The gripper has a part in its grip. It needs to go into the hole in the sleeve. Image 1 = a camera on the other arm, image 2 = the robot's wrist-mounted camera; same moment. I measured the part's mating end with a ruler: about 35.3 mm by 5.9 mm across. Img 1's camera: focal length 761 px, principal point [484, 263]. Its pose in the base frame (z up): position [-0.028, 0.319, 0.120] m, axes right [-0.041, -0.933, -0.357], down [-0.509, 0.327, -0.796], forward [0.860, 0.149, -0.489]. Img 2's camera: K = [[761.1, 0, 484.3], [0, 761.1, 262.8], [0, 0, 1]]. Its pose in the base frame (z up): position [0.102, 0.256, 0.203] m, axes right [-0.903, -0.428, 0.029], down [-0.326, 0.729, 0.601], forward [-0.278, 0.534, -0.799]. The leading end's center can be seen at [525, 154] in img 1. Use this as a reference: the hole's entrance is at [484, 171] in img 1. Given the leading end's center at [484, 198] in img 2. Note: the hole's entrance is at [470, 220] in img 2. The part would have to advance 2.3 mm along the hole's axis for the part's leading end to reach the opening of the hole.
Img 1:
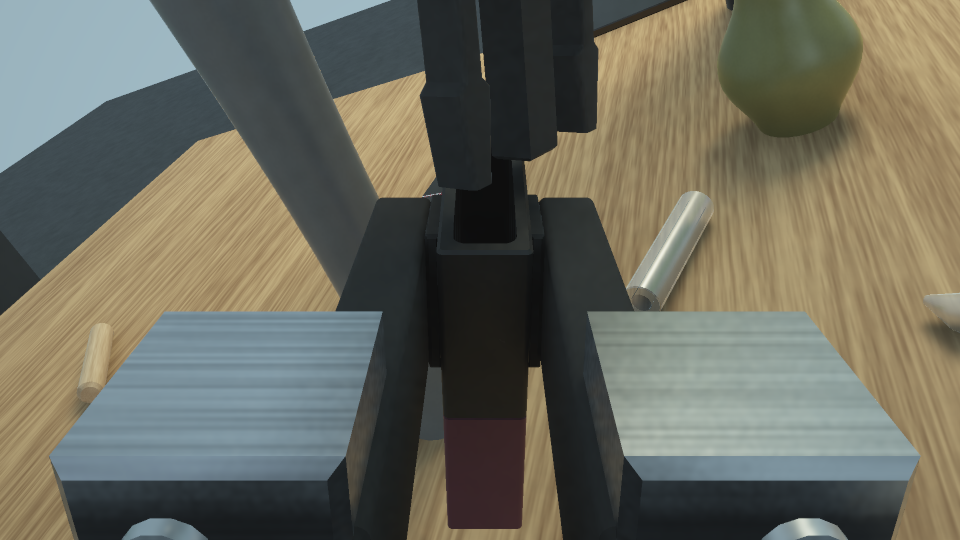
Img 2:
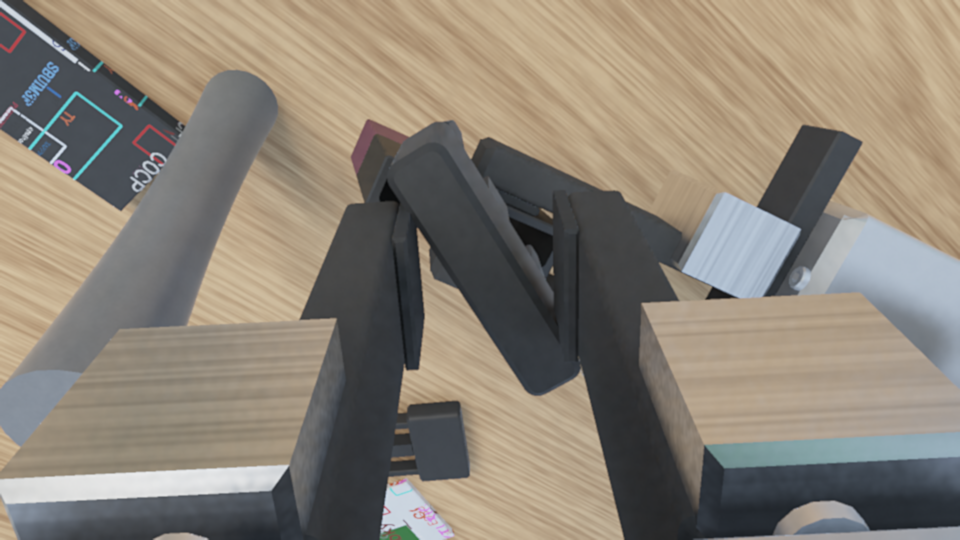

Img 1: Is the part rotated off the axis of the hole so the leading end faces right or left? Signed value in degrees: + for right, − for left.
5

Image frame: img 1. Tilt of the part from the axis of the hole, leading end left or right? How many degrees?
5° right

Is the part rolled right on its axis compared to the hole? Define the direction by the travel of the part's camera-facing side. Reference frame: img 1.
No

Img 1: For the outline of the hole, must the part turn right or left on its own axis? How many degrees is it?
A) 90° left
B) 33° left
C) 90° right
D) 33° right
D

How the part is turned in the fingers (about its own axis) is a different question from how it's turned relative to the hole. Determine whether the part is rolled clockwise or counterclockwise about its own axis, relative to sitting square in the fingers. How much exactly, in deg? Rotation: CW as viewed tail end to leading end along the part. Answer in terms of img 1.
28° counterclockwise

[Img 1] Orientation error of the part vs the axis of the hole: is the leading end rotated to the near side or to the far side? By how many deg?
11° to the near side

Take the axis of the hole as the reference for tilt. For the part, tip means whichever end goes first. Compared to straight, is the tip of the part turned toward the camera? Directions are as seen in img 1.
Yes
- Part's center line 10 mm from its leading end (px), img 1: [520, 77]
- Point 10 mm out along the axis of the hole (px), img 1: [484, 99]
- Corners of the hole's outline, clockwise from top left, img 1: [460, 117], [508, 117], [517, 243], [452, 243]
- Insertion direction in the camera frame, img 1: [0.00, 0.84, 0.55]
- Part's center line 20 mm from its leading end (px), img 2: [485, 227]
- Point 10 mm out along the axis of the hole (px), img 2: [482, 235]
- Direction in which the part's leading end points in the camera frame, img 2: [-0.01, -0.32, 0.95]
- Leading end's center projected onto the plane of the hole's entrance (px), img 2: [481, 195]
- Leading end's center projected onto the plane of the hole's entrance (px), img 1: [524, 170]

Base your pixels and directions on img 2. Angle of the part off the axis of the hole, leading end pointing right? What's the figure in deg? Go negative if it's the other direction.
12

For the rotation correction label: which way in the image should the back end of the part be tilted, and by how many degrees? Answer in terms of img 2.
Right, 12°
